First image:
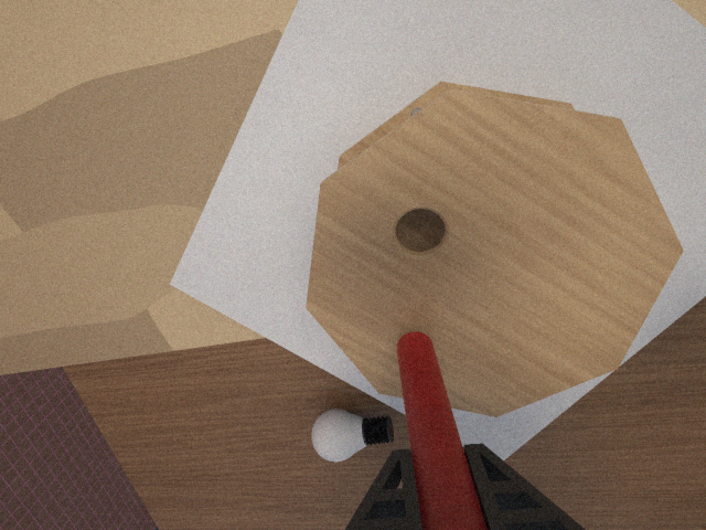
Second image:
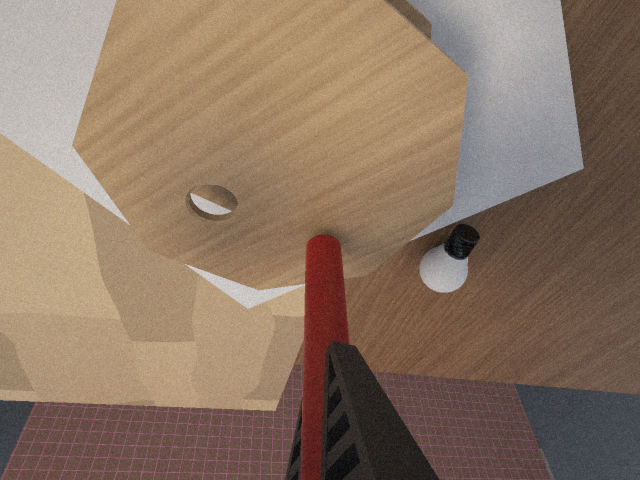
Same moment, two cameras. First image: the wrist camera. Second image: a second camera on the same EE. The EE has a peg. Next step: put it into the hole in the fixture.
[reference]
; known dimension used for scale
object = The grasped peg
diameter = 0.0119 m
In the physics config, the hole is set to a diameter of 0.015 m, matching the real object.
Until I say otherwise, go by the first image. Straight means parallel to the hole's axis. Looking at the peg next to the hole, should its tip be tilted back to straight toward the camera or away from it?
Its tip should be tilted back toward the camera.

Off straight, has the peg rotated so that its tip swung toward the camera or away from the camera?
Away from the camera

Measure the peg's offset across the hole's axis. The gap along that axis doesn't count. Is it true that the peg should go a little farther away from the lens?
No

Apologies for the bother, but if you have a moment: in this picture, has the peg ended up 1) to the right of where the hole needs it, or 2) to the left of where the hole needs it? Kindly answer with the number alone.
2

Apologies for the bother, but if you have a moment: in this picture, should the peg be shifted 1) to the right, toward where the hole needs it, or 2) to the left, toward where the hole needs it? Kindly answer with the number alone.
1

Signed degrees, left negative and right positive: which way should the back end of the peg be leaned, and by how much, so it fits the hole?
-6°

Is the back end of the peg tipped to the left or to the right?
right
